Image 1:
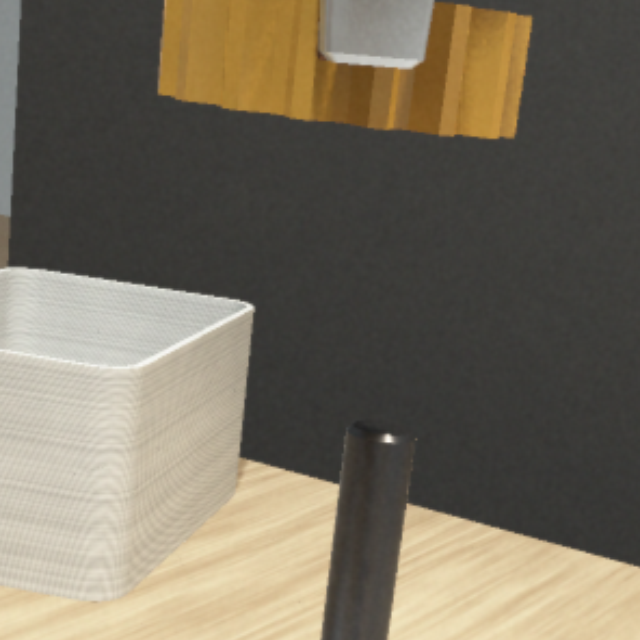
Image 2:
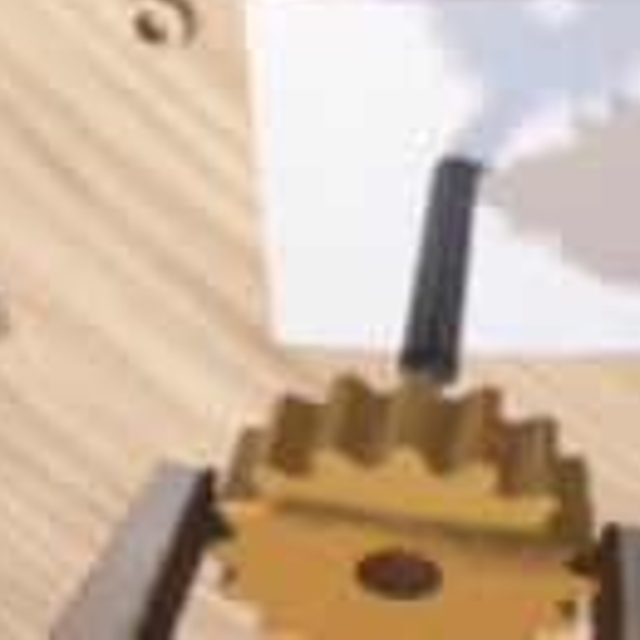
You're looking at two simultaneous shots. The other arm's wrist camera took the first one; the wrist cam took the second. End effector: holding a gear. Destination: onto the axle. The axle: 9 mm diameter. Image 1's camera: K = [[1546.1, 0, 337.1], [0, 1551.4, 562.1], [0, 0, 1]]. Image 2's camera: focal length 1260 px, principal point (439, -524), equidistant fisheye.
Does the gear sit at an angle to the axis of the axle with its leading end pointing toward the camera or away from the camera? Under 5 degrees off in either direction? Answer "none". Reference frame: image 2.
none

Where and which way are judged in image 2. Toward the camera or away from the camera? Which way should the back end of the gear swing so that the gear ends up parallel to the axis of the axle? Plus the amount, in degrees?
0 degrees

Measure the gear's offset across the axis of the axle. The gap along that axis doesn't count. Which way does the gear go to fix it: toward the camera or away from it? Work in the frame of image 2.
Away from the camera, 10.4 mm.
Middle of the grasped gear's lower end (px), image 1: (336, 114)
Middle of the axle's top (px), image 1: (381, 427)
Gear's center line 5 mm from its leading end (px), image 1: (341, 70)
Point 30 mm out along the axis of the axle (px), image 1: (412, 189)
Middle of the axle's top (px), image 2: (428, 371)
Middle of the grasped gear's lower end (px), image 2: (410, 497)
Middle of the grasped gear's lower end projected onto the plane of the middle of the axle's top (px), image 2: (435, 319)
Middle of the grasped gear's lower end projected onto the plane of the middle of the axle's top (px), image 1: (301, 421)
